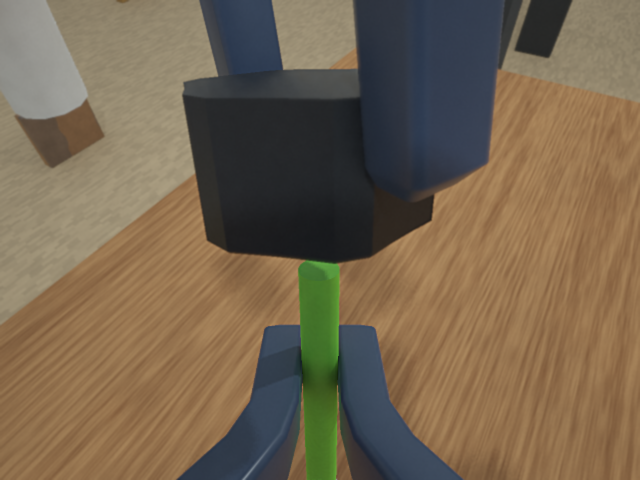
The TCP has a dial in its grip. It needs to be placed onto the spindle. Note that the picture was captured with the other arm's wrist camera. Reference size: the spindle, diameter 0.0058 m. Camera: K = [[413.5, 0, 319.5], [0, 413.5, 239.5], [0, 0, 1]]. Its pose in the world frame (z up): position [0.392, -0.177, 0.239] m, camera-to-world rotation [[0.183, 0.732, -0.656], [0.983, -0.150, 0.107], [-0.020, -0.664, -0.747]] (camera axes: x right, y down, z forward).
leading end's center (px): (314, 208)
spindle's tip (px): (318, 269)
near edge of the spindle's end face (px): (319, 280)
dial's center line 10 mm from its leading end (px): (311, 121)
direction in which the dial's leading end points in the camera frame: [0.03, 0.89, 0.45]
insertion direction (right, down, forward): [0.01, 0.88, 0.48]
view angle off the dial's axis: 67°
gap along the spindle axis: 11 mm
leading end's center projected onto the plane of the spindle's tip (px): (315, 285)
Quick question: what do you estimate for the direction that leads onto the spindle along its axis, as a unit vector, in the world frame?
[0.33, -0.07, -0.94]
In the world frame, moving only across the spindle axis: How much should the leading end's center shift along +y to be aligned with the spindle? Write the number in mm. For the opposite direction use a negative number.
+1
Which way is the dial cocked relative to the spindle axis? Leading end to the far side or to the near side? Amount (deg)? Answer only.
near side, 2°
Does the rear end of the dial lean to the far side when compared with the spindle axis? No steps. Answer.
yes
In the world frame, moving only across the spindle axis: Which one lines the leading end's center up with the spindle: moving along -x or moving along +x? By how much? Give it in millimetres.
-x, 3 mm
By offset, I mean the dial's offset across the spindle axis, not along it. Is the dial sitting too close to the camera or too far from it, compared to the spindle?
Too close
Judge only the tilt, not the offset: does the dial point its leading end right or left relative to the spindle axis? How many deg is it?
right, 1°
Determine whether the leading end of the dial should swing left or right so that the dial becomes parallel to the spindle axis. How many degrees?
left, 1°
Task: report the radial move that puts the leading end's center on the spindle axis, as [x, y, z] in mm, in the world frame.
[-3.5, 1.0, -1.3]
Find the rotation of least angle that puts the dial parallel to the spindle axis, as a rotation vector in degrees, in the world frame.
[-1, 2, 0]
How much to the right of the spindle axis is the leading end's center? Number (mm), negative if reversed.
0
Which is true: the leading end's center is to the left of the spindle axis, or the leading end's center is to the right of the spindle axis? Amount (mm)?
0 mm
